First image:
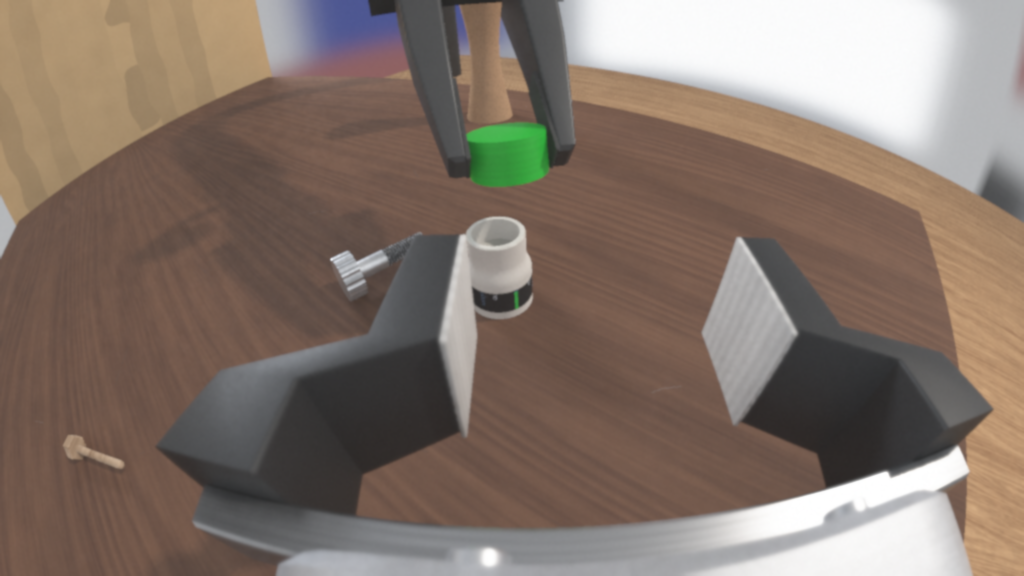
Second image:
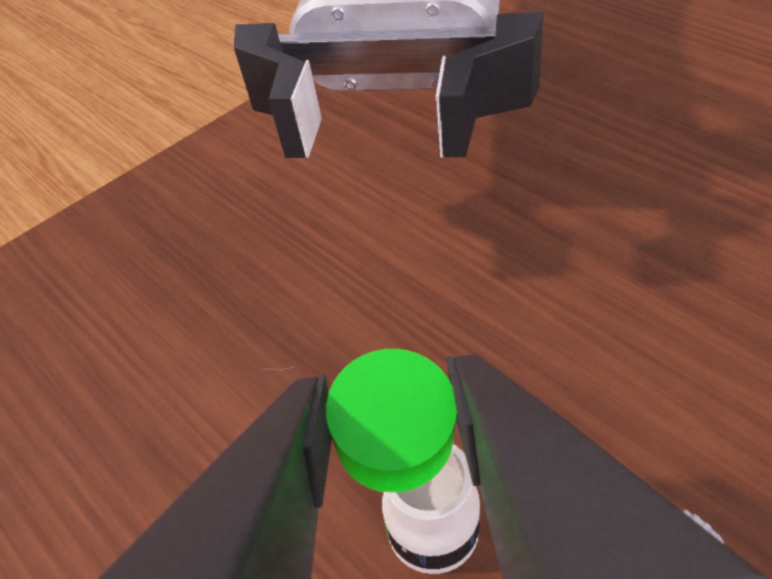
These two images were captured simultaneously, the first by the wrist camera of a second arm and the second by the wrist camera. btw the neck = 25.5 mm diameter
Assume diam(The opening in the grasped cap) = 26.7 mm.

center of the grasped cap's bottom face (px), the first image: (509, 173)
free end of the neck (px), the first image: (495, 231)
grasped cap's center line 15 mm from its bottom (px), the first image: (505, 136)
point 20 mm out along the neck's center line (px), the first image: (491, 190)
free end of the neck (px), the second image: (428, 475)
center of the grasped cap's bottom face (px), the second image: (393, 433)
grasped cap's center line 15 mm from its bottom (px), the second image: (391, 409)
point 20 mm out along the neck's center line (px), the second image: (424, 441)
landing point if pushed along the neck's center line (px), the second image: (401, 479)
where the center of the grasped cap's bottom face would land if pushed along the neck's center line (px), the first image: (513, 229)

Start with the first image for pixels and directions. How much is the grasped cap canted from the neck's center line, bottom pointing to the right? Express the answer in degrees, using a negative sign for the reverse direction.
+3

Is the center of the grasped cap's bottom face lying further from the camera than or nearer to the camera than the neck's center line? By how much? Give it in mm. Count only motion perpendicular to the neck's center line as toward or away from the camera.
further, 1.2 mm

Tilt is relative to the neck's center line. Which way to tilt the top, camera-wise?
Toward the camera.

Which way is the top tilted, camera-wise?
Away from the camera.

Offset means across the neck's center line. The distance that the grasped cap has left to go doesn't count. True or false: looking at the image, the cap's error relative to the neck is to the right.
True
